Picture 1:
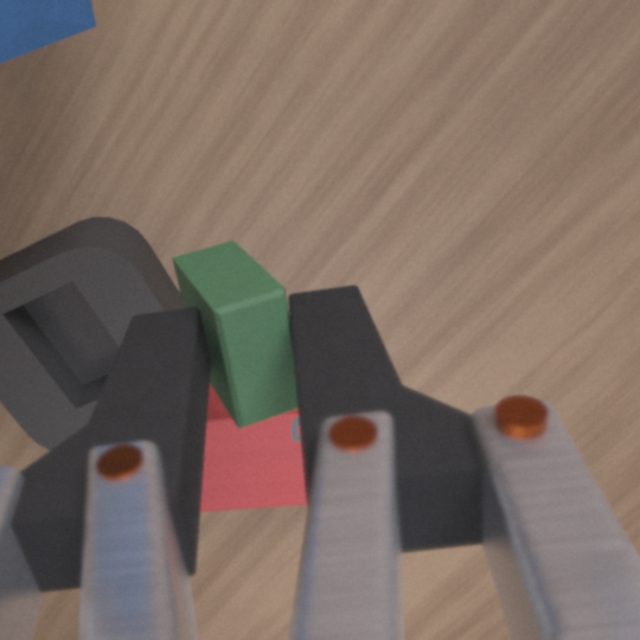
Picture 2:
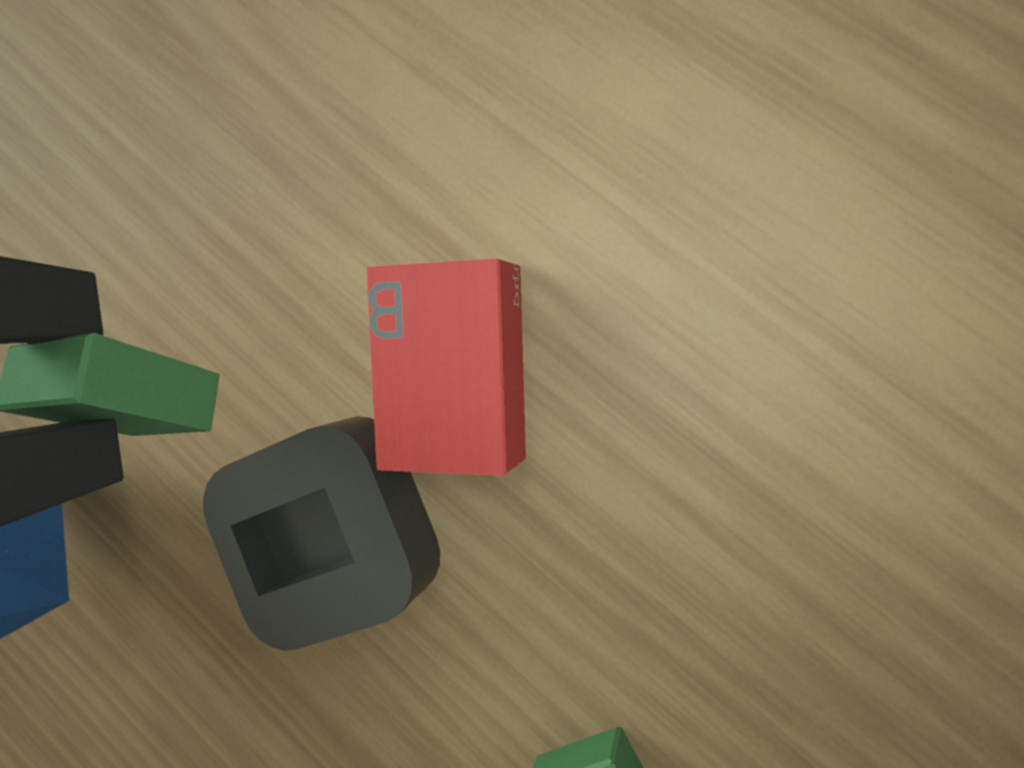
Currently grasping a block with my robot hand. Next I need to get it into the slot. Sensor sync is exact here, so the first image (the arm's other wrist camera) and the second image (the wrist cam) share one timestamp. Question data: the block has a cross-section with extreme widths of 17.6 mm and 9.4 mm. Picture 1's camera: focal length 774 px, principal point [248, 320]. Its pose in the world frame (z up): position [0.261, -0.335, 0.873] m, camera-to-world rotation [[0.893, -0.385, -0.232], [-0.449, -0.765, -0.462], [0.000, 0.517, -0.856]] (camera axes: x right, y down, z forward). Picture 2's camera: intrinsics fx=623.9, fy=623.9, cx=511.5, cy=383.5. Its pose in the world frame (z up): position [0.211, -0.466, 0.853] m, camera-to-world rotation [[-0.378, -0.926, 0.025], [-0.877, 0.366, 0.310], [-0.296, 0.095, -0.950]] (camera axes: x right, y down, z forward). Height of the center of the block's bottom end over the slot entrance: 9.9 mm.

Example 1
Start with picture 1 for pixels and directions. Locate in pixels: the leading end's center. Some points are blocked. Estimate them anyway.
[213, 301]
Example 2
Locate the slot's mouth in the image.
[74, 348]
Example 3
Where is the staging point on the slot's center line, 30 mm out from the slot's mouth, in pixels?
[32, 466]
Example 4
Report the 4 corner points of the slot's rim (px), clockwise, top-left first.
[2, 314], [72, 280], [142, 380], [75, 408]
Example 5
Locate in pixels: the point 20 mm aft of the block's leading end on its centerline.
[257, 356]
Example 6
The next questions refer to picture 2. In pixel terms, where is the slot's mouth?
[290, 543]
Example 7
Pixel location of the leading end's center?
[178, 406]
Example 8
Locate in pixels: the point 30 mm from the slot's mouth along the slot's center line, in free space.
[147, 620]
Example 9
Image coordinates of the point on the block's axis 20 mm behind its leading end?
[53, 375]
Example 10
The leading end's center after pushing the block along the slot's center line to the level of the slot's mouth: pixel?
[222, 399]
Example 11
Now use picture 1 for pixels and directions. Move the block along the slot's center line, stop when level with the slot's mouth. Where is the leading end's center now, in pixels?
[215, 271]
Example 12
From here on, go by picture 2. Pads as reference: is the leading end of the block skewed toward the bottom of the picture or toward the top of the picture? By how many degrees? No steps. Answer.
down, 20°
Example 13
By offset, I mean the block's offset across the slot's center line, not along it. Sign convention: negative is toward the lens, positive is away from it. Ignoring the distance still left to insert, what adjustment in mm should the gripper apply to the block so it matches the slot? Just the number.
-4.2
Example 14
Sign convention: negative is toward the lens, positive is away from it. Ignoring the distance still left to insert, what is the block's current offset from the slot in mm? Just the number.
4.2
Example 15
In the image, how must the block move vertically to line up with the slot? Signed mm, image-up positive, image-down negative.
-28.4 mm
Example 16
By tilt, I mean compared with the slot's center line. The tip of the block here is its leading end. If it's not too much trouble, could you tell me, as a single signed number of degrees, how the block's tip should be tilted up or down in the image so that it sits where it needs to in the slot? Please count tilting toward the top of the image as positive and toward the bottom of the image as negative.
+21°
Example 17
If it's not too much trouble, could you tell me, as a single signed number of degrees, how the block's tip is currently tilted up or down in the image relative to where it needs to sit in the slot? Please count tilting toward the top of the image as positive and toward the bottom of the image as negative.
-21°
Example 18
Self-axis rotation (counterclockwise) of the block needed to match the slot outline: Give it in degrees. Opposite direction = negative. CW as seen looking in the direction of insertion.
18
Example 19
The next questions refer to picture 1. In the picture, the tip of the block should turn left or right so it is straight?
right
